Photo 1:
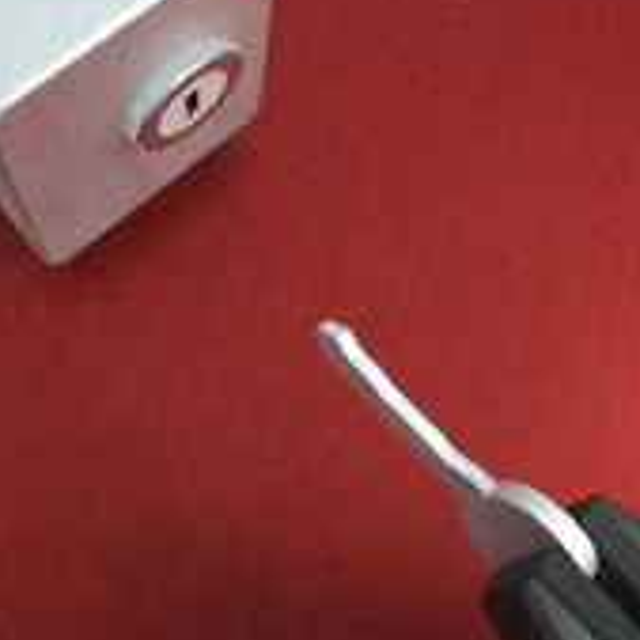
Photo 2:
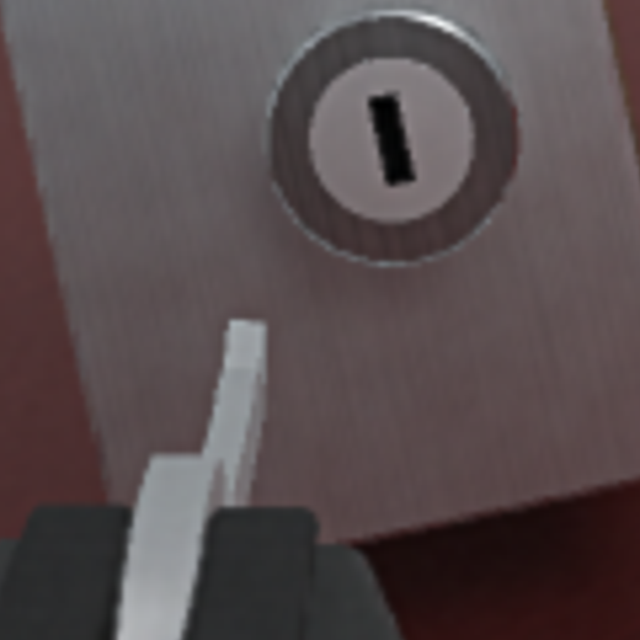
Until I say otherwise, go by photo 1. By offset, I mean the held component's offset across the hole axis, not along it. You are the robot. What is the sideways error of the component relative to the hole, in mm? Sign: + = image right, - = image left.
-8 mm
